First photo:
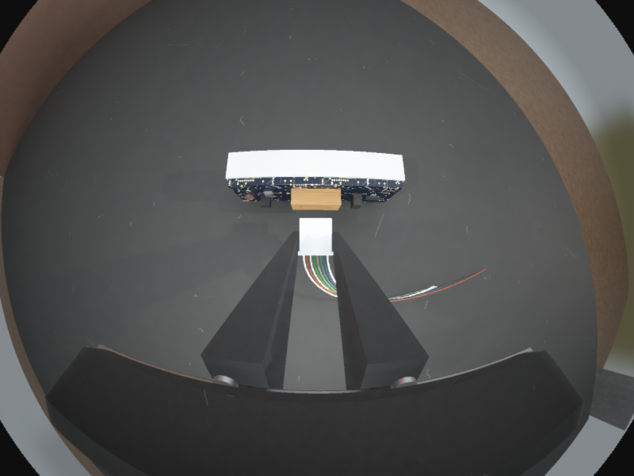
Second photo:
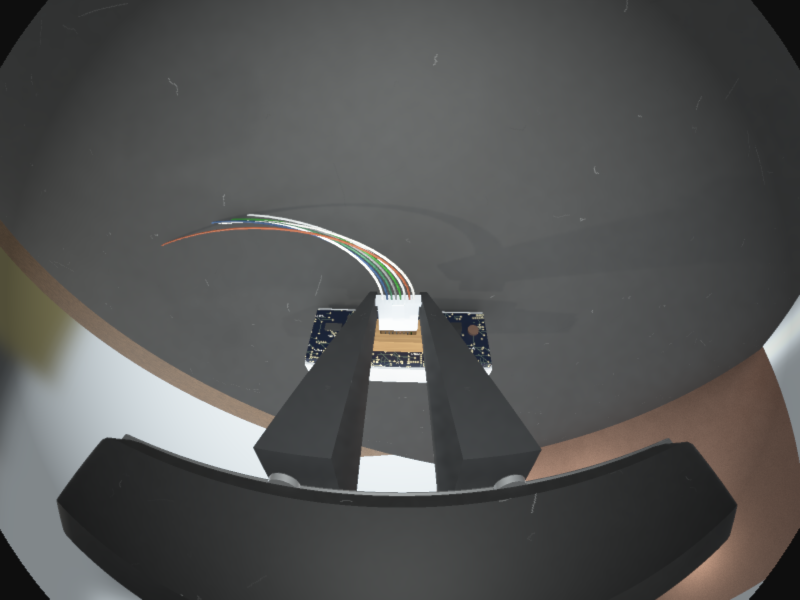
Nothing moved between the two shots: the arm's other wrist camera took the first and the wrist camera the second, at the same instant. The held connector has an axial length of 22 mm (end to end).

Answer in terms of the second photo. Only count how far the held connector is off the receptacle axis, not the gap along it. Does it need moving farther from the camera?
Yes.

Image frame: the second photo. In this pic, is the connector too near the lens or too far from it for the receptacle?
Too near

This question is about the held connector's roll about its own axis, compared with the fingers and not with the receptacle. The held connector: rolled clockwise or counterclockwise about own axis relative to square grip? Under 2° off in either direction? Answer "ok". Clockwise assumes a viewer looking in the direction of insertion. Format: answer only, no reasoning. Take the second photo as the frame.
ok
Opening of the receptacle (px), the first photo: [315, 207]
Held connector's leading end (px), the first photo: [315, 218]
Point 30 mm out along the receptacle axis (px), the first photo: [315, 256]
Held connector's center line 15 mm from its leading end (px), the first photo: [315, 243]
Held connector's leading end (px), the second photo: [398, 326]
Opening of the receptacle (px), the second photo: [398, 330]
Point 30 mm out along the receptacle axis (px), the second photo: [398, 293]
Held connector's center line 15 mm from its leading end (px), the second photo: [398, 308]
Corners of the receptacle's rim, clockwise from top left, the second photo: [380, 326], [416, 327], [416, 334], [379, 333]
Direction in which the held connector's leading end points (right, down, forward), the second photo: [0.00, 0.65, 0.76]
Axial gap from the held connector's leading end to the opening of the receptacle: 7.8 mm
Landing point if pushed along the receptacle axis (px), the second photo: [398, 335]
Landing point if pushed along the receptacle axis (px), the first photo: [315, 206]
